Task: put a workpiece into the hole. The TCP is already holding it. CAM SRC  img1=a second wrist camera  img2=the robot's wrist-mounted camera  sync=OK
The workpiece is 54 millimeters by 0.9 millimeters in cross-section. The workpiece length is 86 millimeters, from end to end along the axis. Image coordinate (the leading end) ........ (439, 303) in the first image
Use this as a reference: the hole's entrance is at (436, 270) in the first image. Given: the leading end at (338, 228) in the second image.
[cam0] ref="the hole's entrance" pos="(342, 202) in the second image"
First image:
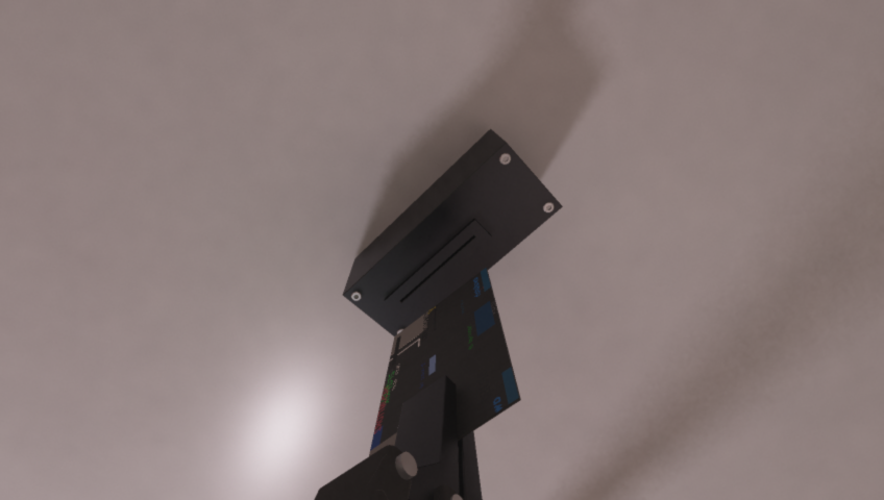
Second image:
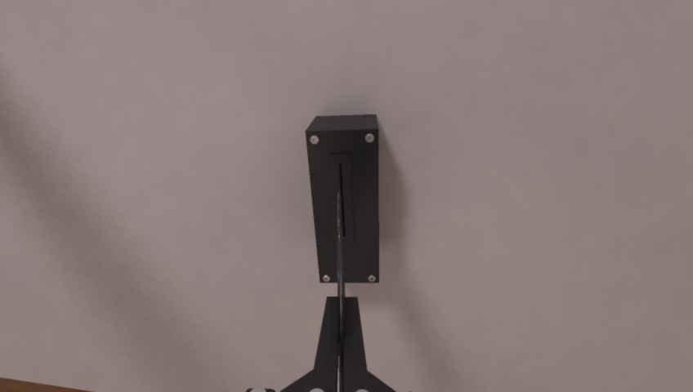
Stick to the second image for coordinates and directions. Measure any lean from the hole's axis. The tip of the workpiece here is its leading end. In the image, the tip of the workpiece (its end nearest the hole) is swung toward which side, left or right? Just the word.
left
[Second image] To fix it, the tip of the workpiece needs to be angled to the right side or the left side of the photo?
It needs to be angled to the right side.
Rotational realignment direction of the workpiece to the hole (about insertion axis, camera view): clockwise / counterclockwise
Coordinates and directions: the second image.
counterclockwise
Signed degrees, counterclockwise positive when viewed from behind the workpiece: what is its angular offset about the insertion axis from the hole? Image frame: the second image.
-4
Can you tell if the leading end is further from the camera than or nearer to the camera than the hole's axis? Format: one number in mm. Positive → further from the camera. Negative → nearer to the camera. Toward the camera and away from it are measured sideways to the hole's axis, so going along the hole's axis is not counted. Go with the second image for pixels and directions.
0.1
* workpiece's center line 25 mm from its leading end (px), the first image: (438, 332)
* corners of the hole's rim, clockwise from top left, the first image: (401, 300), (472, 237), (474, 238), (402, 301)
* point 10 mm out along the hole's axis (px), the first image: (437, 278)
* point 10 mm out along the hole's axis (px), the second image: (341, 208)
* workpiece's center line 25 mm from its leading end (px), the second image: (339, 253)
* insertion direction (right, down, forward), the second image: [0.05, -0.41, 0.91]
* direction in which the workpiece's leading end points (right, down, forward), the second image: [-0.04, -0.42, 0.91]
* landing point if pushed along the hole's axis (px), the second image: (342, 202)
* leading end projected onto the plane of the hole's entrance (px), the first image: (436, 270)
